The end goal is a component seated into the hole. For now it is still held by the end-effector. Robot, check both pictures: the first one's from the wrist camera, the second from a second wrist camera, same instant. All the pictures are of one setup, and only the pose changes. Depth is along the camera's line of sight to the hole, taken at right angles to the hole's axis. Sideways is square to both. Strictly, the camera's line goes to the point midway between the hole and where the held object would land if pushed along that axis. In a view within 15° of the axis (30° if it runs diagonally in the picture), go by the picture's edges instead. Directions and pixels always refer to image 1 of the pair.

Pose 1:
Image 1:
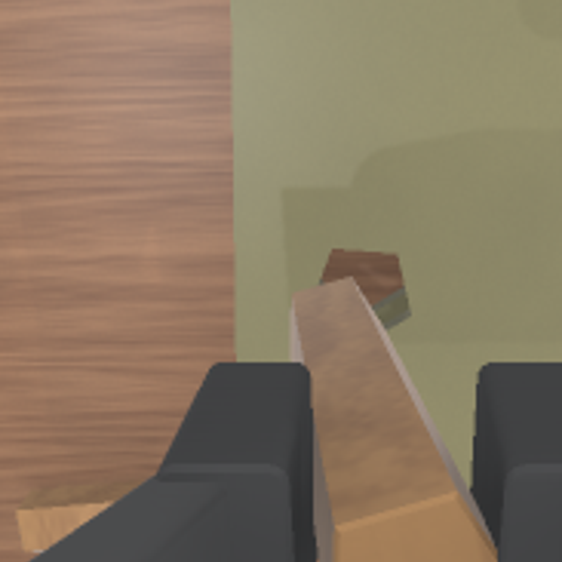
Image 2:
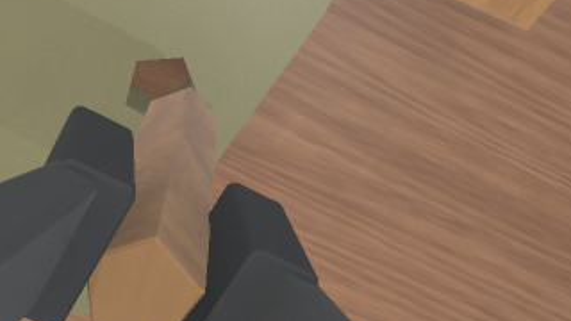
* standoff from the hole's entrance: 18 mm

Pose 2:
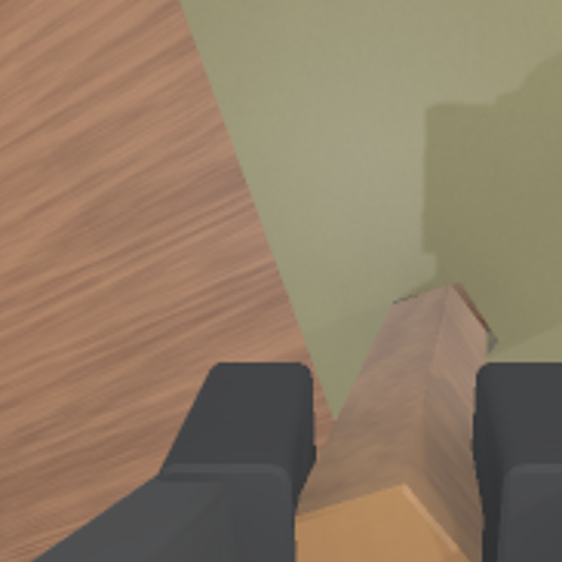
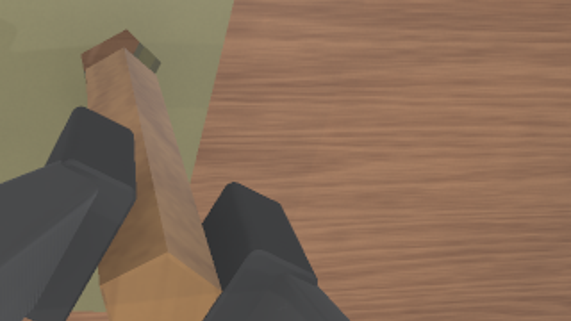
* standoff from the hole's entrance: 3 mm

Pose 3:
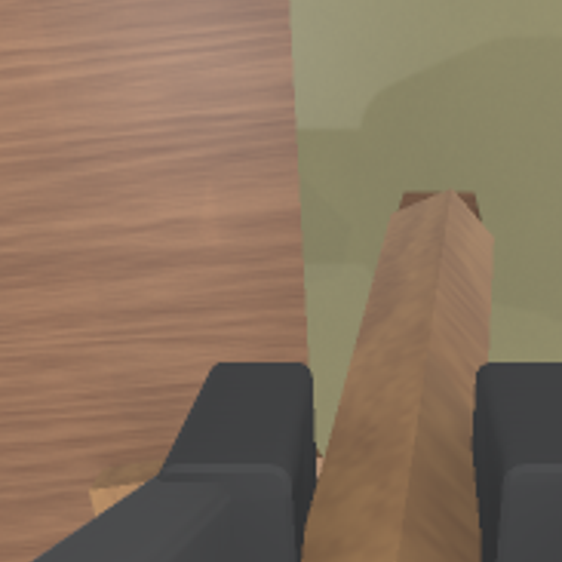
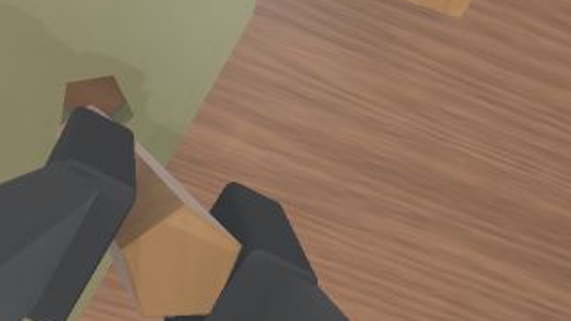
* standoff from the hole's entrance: 13 mm

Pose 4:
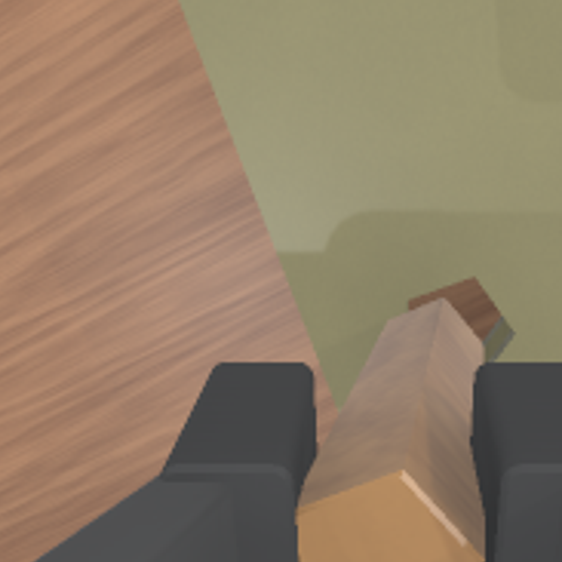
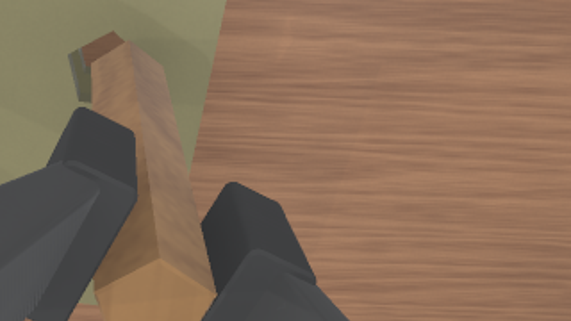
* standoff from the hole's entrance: 1 mm

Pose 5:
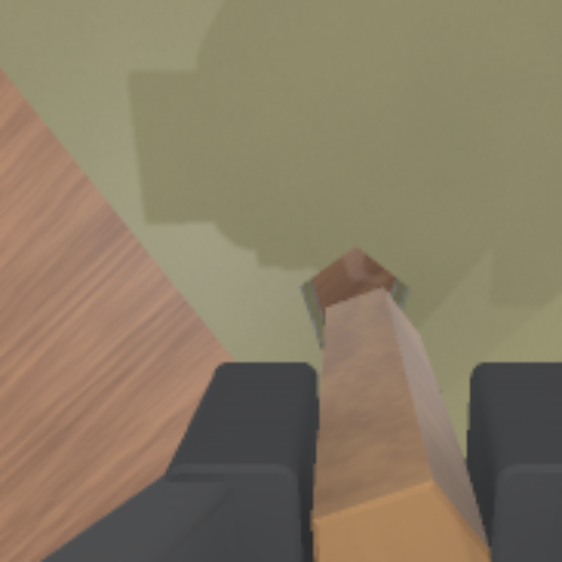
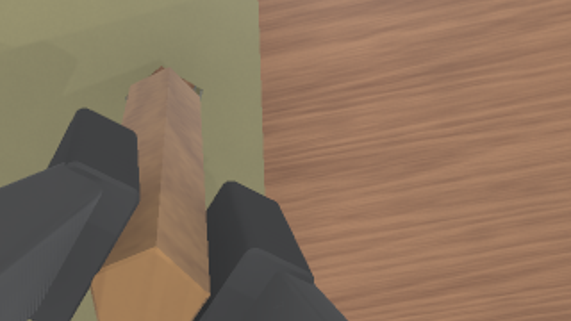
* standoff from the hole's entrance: 8 mm

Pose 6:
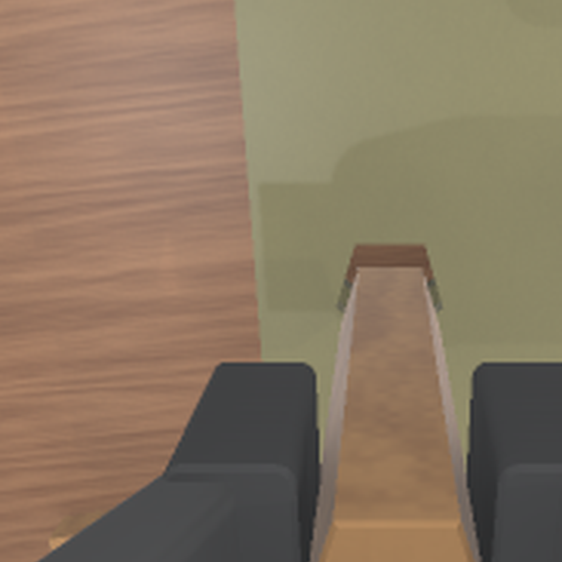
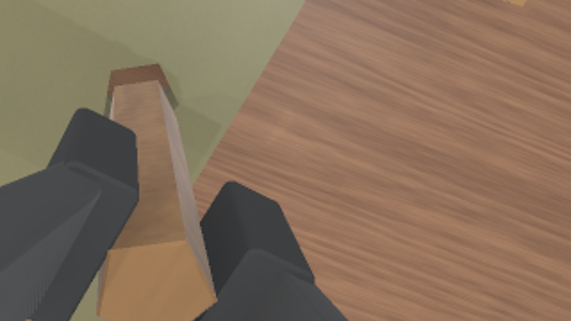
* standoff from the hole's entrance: 10 mm
